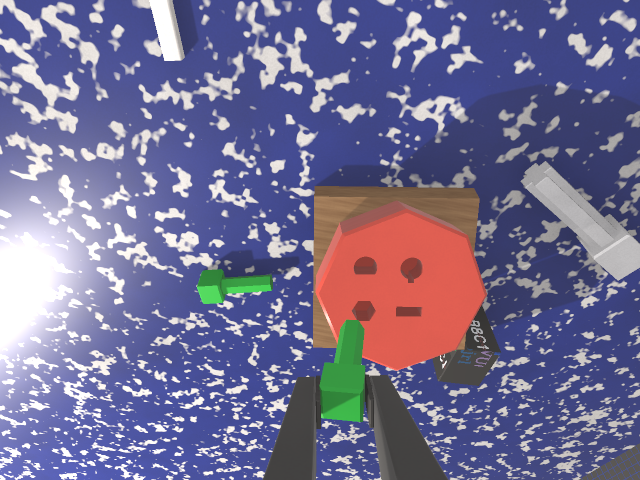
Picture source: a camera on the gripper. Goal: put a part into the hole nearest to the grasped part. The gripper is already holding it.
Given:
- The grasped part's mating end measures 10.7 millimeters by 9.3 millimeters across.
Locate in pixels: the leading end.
x=352, y=328
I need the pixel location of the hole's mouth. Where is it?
x=363, y=311
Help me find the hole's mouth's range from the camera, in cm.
21.5 cm
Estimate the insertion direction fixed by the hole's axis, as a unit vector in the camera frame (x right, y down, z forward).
[0.00, -0.24, 0.97]
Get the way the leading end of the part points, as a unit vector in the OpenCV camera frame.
[0.16, -0.42, 0.89]
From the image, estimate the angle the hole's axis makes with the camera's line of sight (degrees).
23.7°
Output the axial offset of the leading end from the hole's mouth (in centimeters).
2.28 cm
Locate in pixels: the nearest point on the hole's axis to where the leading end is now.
x=368, y=331
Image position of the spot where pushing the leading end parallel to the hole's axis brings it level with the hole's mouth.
x=349, y=308
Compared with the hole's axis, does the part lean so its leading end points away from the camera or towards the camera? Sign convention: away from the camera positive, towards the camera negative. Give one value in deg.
-9.4
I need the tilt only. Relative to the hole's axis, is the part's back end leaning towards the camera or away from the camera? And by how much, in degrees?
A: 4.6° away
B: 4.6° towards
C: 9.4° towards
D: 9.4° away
D
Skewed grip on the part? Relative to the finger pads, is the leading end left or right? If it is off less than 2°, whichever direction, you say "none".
Right
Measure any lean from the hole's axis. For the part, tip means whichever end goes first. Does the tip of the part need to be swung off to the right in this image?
No.
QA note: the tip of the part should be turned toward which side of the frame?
Left
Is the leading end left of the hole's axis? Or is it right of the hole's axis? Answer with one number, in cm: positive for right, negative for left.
-0.67
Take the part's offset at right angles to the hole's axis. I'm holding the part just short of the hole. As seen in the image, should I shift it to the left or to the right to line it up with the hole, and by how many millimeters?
To the right, 6.7 mm
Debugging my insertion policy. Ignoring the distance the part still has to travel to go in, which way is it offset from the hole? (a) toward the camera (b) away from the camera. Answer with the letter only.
a
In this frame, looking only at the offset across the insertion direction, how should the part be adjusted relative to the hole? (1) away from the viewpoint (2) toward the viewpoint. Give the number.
1
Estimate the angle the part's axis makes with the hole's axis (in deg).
14.5°
